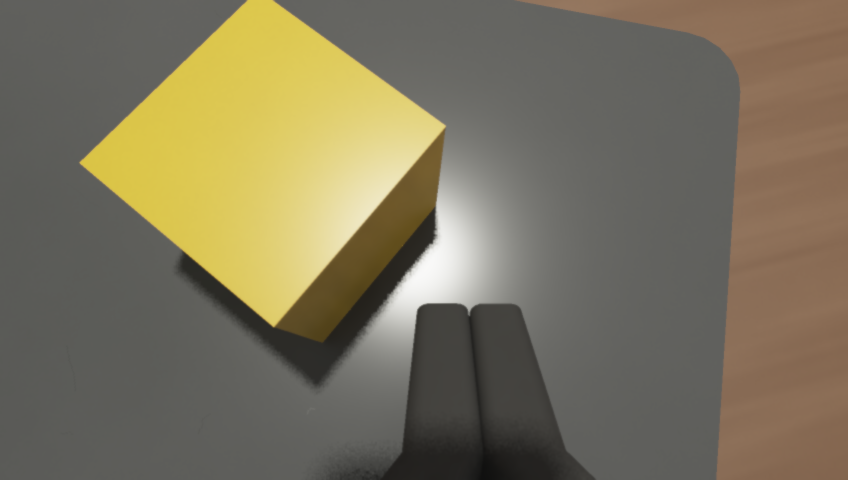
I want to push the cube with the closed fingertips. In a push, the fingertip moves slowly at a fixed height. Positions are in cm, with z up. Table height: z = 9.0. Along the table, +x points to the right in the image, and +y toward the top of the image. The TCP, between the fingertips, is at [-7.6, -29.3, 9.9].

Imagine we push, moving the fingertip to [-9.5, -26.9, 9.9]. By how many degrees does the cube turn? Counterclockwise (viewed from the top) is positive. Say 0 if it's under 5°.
10

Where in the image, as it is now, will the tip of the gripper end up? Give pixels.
[374, 233]

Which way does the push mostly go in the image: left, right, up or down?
up

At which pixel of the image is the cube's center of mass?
[294, 188]

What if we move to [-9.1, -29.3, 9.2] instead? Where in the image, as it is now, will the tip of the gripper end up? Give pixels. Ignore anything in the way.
[393, 349]

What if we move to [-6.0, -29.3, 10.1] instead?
[547, 347]
